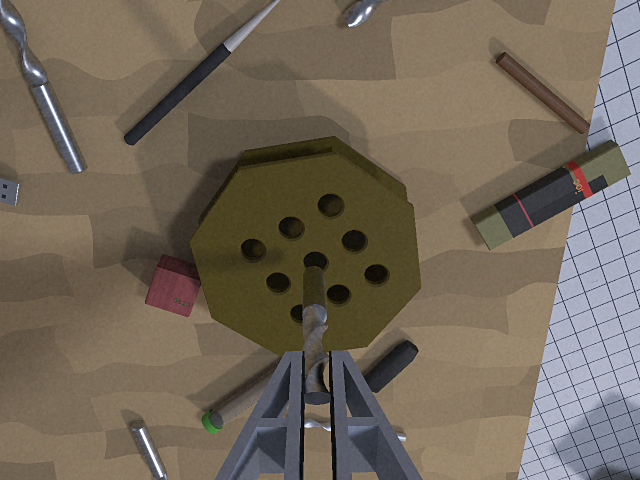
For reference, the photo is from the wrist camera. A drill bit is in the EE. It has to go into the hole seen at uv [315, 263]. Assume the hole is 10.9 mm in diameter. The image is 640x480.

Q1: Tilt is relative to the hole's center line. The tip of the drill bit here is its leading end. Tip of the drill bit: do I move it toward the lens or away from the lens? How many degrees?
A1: Toward the lens, 10°
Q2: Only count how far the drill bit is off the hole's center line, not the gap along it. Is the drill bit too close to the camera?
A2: Yes.
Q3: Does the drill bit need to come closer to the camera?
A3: No.
